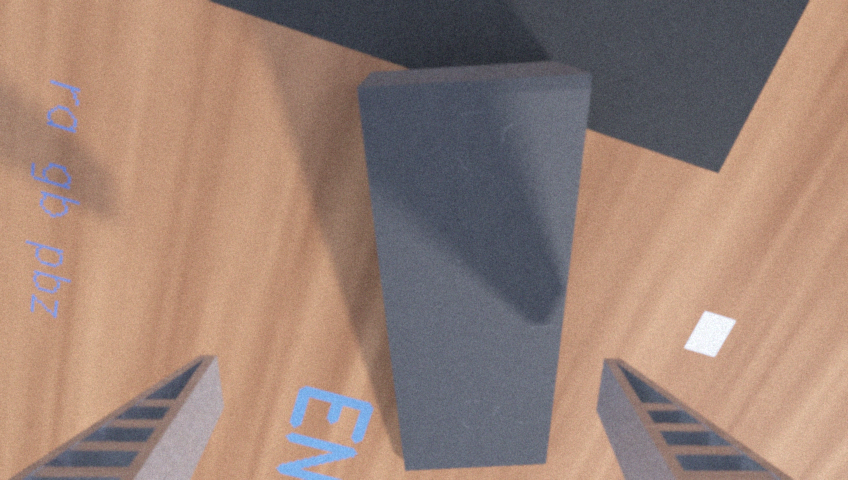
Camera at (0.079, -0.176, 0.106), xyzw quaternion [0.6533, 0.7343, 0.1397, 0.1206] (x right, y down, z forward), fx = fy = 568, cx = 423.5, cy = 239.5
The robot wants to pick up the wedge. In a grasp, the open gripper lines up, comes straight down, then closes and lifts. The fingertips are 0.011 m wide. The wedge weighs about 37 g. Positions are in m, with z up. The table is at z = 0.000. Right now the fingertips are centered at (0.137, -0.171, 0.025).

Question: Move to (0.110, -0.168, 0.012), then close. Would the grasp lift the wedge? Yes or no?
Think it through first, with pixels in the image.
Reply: Open fingertips: (259, 212) and (628, 216)
Their height above the table: 0.012 m
Way in: clear.
The fingers overlap it by 0.009 m from their tips.
Width at the pads: 0.033 m
Once gripped, the pads press on it about 5° from head-on.
Weight: about 37 g
Center of mass: (470, 253), 0.009 m horizontally from the middle of where it's gripped
The pads can hold that.
Answer: Yes

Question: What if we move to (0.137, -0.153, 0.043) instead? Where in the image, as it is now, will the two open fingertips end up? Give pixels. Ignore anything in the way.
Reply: (306, 471) and (762, 474)
